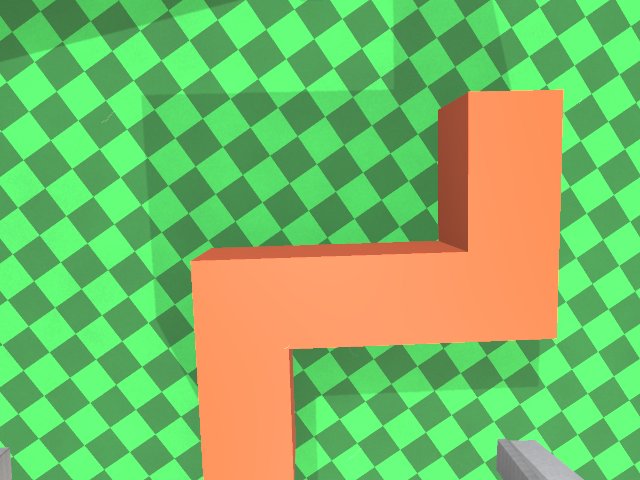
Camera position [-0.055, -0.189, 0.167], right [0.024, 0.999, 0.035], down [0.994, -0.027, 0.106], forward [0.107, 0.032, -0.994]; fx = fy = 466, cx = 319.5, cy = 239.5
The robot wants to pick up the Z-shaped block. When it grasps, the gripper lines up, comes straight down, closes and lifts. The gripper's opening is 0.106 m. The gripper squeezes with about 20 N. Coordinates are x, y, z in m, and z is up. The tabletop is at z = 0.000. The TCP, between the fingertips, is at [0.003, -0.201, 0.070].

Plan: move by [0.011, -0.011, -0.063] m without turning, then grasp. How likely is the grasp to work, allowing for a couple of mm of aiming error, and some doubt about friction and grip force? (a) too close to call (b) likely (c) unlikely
b

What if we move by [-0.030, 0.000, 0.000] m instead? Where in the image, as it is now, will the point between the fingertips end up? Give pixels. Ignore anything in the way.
[253, 324]
